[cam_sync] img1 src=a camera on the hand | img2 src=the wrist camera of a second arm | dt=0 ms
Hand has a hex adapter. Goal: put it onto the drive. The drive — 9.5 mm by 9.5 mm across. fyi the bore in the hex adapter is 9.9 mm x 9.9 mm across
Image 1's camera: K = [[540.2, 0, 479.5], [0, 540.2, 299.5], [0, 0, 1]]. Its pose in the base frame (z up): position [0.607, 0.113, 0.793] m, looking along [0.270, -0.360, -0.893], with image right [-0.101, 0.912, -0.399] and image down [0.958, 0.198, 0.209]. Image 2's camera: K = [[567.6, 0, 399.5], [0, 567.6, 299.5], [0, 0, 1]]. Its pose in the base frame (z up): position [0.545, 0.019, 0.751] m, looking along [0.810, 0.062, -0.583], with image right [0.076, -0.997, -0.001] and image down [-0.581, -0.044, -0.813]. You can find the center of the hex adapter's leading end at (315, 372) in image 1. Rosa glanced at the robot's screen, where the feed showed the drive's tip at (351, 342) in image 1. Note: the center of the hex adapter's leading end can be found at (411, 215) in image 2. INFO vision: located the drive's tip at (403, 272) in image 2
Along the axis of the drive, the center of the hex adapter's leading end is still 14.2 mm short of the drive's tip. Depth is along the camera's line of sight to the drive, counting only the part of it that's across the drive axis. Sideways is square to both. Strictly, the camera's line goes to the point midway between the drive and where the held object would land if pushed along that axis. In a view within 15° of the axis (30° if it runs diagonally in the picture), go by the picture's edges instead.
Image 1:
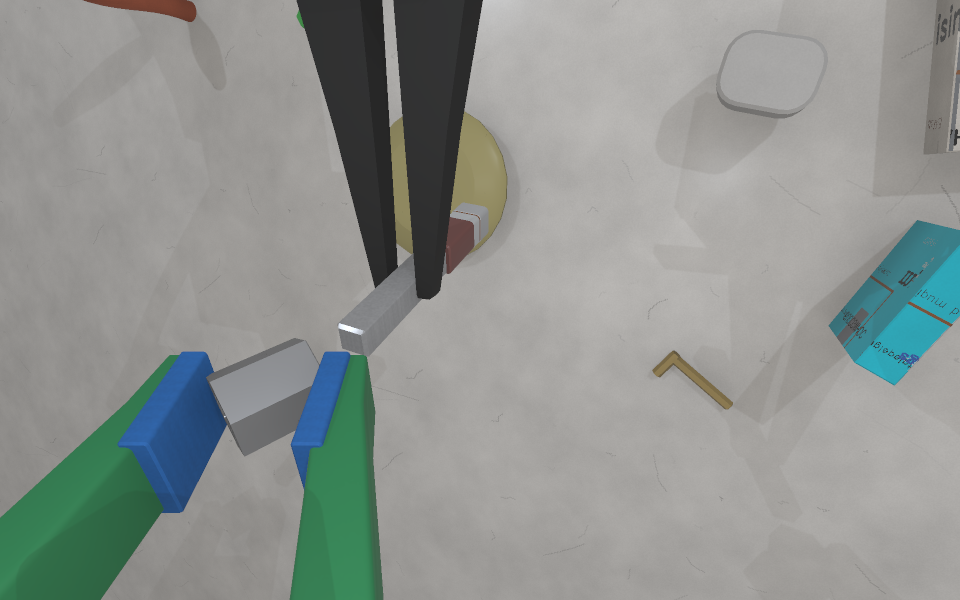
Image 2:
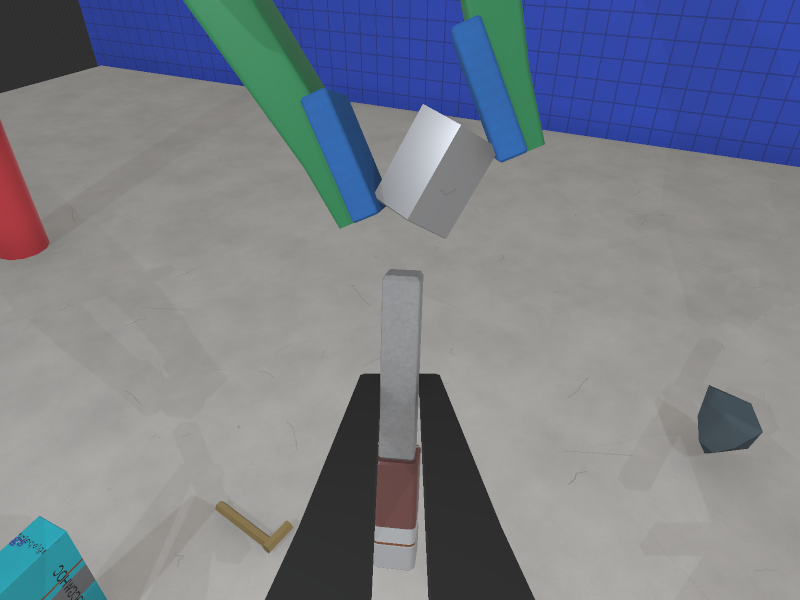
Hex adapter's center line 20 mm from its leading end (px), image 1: (238, 408)
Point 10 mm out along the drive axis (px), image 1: (329, 364)
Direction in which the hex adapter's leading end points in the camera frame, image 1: [0.79, -0.38, 0.49]
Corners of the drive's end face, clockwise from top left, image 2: (389, 268), (420, 270), (417, 277), (385, 275)
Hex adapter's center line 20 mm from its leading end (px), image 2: (453, 141)
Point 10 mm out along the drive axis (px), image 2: (404, 232)
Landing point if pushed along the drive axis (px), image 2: (409, 273)
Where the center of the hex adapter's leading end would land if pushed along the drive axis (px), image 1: (347, 341)

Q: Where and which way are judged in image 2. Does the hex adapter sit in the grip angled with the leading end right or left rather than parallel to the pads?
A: Left

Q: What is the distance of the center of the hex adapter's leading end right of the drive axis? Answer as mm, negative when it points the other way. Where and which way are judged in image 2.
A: 2

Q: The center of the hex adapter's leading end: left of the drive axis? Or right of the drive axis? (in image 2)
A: Right

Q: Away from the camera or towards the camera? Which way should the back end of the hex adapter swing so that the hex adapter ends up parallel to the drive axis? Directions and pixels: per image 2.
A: Away
